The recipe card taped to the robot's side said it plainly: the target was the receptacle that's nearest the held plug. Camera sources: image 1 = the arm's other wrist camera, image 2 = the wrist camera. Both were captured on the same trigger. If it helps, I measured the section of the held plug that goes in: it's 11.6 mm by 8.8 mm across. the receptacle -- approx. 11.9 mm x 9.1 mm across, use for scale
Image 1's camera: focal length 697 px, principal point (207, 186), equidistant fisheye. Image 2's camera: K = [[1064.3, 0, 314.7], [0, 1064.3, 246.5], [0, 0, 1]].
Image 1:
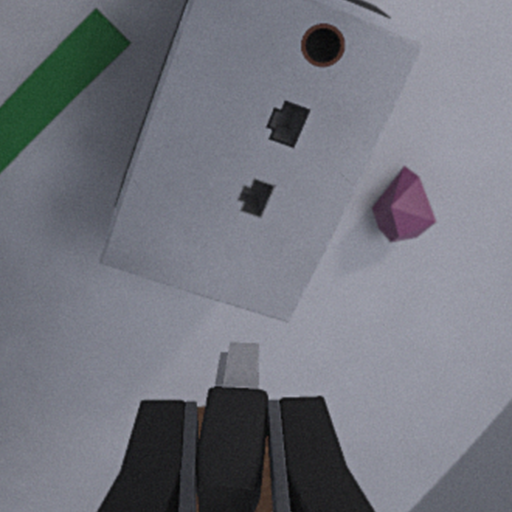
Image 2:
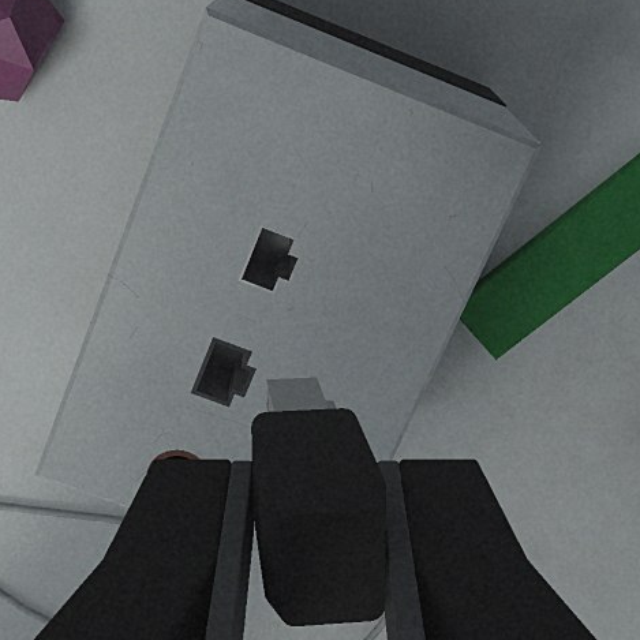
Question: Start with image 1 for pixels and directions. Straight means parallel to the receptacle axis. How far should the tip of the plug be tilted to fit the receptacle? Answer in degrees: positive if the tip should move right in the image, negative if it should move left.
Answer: -7°
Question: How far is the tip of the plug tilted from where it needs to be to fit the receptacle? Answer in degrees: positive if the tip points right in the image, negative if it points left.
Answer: +7°
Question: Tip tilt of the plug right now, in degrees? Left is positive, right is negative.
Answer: -7°
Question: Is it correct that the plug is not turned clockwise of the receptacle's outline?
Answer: Yes
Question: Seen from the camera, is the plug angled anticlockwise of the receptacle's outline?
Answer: Yes
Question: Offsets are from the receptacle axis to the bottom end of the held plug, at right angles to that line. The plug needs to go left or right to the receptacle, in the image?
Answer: Right
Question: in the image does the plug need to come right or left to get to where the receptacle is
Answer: right
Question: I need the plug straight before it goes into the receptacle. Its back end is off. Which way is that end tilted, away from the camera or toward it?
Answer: Away from the camera.
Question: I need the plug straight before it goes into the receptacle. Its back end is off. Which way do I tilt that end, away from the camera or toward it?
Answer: Toward the camera.
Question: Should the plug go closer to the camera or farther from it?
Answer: Closer
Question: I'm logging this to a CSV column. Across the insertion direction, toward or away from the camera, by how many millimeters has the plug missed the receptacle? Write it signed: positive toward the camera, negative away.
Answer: -3.0
